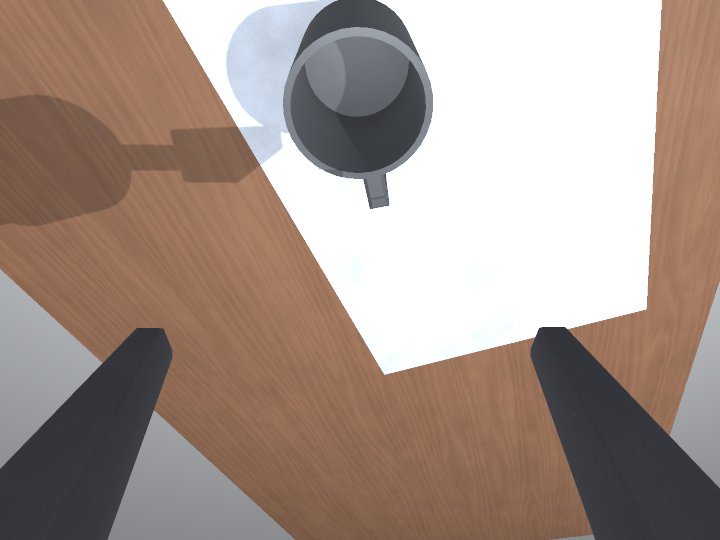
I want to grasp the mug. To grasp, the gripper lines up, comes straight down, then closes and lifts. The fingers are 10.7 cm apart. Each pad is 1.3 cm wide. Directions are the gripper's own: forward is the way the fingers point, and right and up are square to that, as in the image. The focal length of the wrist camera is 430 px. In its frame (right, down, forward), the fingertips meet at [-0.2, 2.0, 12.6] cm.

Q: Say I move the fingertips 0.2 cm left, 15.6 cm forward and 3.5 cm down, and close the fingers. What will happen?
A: It's held firmly, and lifts cleanly.

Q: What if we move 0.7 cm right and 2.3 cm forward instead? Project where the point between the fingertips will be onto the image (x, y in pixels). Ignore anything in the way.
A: [373, 286]

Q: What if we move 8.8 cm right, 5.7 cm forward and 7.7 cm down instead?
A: [524, 353]

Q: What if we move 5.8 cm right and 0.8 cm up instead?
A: [557, 320]

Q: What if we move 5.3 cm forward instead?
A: [352, 234]

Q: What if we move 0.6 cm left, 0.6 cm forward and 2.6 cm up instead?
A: [328, 255]

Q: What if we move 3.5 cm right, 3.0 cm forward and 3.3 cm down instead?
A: [442, 335]

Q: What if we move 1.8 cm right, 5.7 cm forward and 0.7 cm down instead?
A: [396, 243]

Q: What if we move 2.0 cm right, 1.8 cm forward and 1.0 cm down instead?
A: [411, 318]
